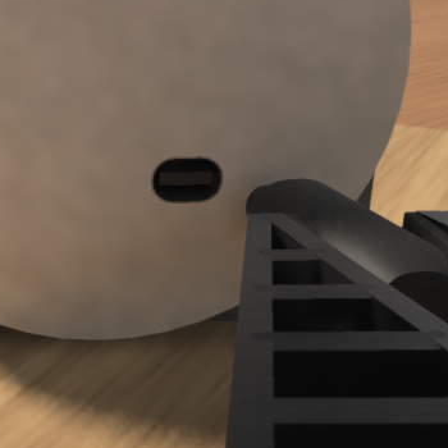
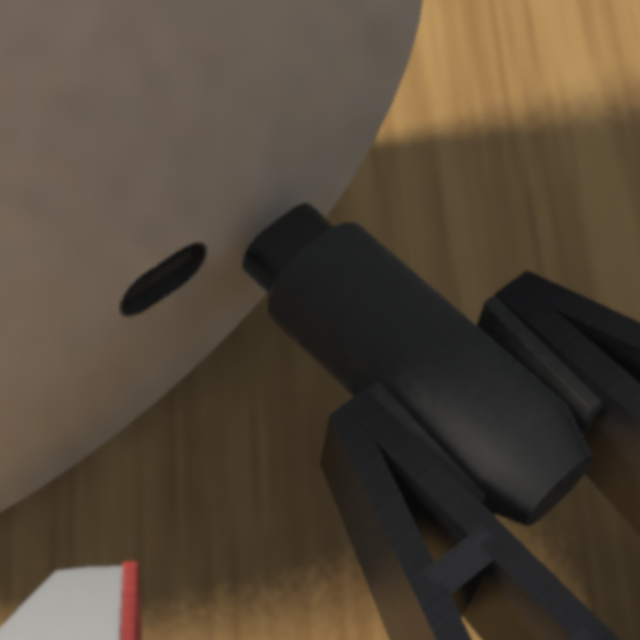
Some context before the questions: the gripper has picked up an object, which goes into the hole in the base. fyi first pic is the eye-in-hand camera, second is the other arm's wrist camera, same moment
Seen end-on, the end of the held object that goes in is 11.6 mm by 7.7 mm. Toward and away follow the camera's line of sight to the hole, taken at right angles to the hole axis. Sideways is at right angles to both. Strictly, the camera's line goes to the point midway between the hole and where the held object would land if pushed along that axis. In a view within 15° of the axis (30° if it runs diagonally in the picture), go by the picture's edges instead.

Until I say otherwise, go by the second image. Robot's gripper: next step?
Tilt the object's rear end 4° left and 2° farther from the camera, pivoting on its tip. Move the object 13.1 mm left and 9.9 mm closer to the camera. Then guide it straight in.
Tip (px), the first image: (277, 204)
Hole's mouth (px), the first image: (186, 180)
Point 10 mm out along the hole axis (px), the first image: (201, 198)
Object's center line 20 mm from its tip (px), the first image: (329, 241)
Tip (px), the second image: (276, 236)
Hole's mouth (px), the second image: (163, 279)
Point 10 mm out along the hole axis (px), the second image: (218, 341)
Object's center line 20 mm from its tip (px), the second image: (395, 344)
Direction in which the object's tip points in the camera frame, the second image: [-0.66, -0.63, 0.41]
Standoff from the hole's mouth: 1.5 mm
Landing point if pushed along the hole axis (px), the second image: (268, 228)
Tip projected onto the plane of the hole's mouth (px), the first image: (274, 202)
